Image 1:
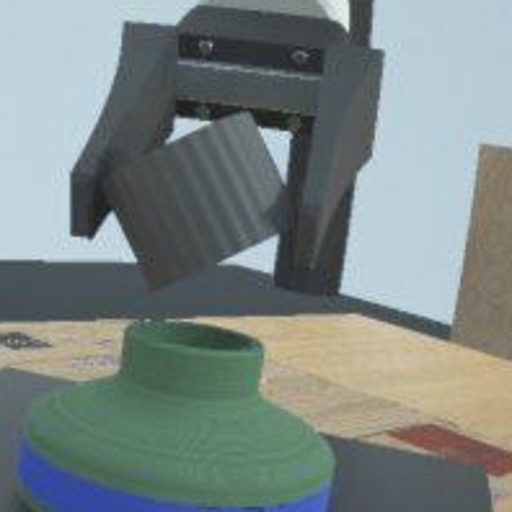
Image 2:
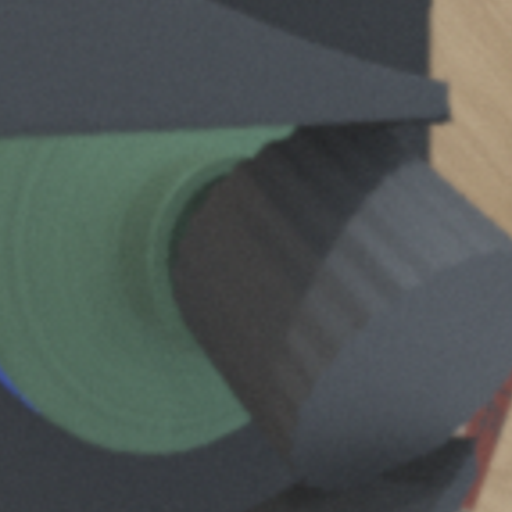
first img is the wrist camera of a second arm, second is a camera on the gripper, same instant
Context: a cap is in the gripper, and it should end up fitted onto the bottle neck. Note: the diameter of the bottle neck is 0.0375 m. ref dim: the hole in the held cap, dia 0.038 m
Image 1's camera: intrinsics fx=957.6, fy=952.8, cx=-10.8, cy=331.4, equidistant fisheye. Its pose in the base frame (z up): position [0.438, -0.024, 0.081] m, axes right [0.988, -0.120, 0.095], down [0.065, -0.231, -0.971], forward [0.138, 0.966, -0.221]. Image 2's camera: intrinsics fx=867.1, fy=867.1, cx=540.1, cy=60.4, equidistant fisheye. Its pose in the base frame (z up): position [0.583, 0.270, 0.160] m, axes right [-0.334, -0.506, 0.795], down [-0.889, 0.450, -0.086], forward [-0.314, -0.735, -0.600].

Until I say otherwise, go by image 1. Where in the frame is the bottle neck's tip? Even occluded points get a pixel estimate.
[195, 335]
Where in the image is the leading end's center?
[227, 256]
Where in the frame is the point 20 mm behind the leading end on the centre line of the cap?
[193, 187]
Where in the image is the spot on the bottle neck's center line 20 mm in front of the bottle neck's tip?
[205, 260]
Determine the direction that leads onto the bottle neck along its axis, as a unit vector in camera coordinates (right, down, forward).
[-0.09, 0.97, 0.22]
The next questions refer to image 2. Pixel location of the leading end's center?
[300, 241]
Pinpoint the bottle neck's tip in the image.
[244, 259]
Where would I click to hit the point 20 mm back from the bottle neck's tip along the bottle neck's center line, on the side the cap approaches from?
[313, 270]
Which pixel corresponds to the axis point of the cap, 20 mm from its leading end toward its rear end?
[377, 326]
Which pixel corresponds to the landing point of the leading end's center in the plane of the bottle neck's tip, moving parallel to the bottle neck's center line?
[226, 232]
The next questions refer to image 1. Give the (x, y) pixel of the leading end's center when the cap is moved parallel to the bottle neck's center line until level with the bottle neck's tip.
[215, 336]
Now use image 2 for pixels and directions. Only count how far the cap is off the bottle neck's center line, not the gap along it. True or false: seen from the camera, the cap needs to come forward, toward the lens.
False
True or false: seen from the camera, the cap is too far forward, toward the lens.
True
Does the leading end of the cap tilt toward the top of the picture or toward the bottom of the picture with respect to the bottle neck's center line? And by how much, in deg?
Up, 33°
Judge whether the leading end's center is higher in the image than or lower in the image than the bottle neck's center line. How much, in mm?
Higher, 4.2 mm
